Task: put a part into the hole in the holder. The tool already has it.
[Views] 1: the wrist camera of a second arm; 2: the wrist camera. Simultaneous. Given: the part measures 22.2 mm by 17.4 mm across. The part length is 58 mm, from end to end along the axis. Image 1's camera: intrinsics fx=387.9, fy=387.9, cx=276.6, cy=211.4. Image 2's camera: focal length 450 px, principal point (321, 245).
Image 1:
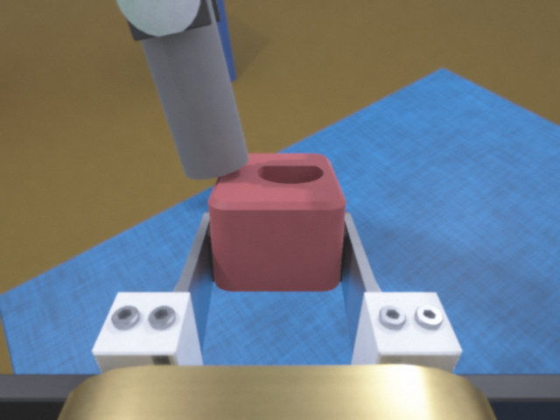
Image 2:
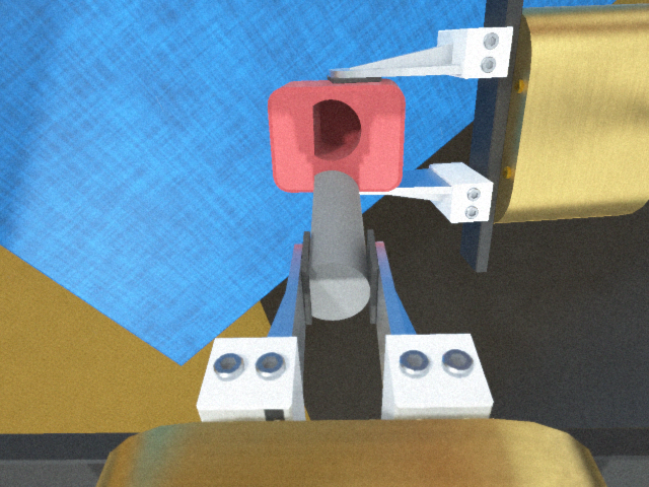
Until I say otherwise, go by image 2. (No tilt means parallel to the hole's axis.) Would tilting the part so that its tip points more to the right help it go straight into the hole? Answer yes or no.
yes
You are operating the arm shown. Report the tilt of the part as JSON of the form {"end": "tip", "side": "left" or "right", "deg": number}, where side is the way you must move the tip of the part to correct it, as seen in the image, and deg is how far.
{"end": "tip", "side": "right", "deg": 4}
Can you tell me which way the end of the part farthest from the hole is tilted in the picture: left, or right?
Right
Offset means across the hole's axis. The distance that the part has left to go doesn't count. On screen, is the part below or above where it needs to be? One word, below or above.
below
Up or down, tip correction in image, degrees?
Down 11°
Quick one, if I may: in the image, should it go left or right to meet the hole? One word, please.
left
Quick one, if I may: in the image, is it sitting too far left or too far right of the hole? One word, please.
right
